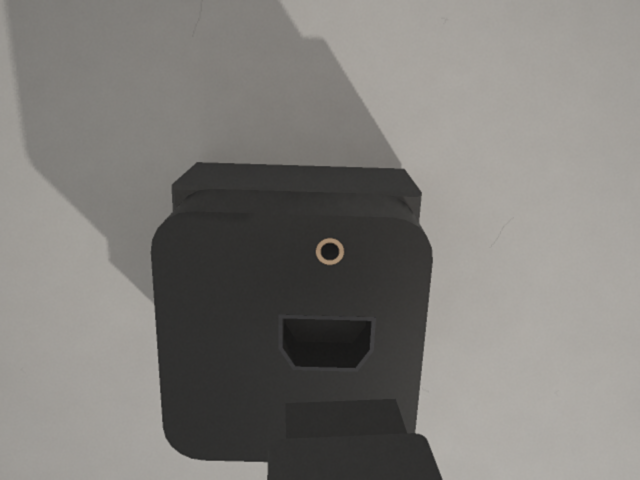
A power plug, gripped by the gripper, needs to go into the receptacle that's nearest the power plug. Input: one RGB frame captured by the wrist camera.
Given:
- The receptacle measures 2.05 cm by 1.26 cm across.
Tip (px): (340, 428)
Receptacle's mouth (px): (326, 343)
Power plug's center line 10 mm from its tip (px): (346, 466)
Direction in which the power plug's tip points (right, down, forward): [-0.07, -0.31, 0.95]
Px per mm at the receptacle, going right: 4.3
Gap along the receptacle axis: 30 mm
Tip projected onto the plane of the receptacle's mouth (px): (335, 346)

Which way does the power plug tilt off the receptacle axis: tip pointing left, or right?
Left

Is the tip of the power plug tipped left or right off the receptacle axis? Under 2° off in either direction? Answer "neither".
Left

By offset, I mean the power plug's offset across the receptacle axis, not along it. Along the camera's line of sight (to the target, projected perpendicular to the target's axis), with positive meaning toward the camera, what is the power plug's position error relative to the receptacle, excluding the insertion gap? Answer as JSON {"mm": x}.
{"mm": -1}

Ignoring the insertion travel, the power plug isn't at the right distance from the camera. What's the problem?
It's too far from the camera.

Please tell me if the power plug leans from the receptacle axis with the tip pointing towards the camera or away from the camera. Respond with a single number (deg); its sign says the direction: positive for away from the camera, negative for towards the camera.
0

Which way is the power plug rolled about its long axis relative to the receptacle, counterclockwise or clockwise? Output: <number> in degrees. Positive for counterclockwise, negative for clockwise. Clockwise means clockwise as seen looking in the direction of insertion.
2
